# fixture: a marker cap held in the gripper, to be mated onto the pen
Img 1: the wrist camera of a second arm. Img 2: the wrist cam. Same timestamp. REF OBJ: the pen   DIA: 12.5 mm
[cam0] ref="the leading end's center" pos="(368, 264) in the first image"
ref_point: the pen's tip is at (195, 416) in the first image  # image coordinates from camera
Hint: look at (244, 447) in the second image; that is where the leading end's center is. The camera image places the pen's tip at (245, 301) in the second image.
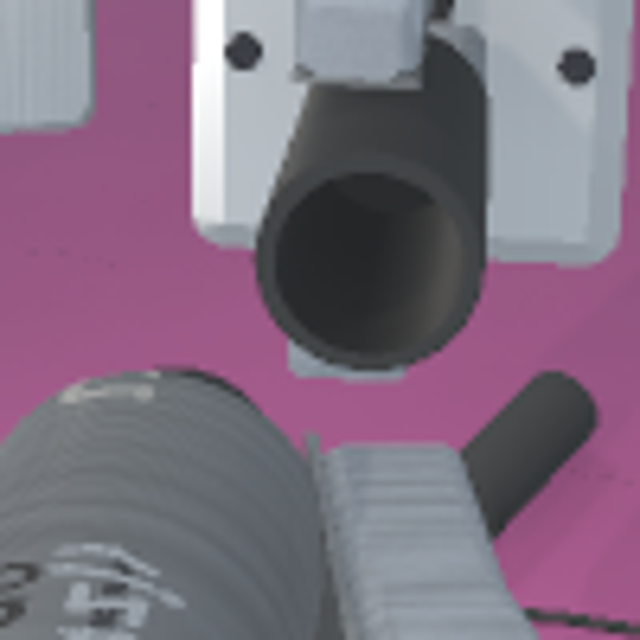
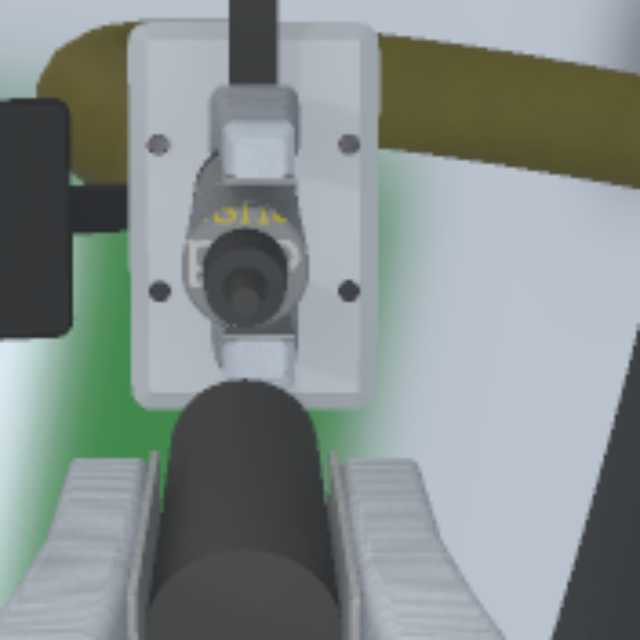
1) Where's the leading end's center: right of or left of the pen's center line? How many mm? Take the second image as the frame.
0.1 mm left
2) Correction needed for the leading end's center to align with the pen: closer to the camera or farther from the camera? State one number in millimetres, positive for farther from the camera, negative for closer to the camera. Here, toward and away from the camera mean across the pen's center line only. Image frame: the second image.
-8.5
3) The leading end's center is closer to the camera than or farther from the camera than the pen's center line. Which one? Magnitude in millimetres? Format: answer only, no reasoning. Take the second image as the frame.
8.5 mm farther
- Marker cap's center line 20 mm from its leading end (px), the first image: (384, 187)
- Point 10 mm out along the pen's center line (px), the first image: (216, 358)
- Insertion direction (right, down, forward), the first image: [-0.16, 0.36, -0.92]
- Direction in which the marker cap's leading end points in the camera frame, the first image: [-0.16, 0.36, -0.92]
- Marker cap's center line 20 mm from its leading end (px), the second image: (244, 524)
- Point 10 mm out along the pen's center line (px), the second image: (245, 323)
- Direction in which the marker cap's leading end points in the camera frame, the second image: [0.01, -0.36, 0.93]
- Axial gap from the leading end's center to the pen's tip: 30.3 mm
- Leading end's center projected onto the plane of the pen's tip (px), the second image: (244, 362)
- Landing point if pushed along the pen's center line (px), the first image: (337, 423)
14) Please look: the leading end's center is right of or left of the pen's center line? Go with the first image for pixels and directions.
Right
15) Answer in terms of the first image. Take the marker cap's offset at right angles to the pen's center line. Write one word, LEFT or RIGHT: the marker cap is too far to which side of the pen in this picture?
RIGHT
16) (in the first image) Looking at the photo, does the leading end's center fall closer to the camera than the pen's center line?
Yes
